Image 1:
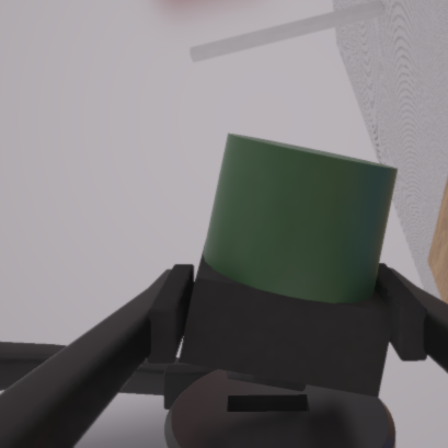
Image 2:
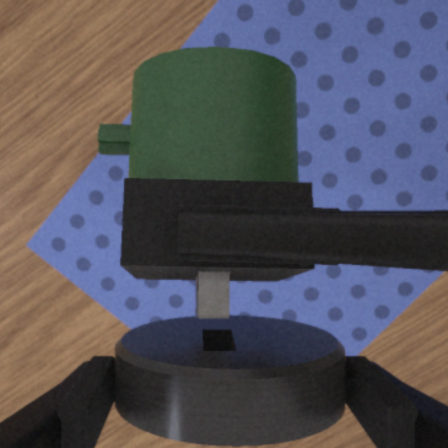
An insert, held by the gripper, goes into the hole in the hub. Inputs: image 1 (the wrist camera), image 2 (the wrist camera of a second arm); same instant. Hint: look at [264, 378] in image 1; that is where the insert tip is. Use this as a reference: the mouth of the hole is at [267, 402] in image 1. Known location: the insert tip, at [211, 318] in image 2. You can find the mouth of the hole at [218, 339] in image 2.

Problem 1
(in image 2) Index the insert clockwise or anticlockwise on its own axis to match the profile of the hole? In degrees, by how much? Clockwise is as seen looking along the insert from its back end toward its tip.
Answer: Clockwise, 2°
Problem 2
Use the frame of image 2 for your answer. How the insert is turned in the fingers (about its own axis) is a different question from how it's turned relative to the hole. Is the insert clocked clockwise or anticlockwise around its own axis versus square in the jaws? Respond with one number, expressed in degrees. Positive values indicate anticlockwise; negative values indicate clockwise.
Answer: 2
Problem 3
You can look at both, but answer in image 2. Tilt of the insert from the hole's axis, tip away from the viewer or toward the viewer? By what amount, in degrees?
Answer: Toward, 12°
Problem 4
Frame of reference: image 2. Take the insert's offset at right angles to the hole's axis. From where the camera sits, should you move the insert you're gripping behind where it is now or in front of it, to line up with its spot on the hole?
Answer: Behind
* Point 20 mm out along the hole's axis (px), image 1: [267, 330]
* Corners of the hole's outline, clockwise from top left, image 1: [228, 395], [306, 394], [310, 411], [226, 412]
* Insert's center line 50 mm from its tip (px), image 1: [299, 204]
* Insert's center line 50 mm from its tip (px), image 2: [213, 138]
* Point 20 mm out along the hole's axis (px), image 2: [218, 264]
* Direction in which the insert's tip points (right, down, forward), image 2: [-0.01, 0.98, -0.22]
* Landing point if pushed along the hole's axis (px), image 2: [211, 340]
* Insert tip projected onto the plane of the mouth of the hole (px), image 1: [264, 399]
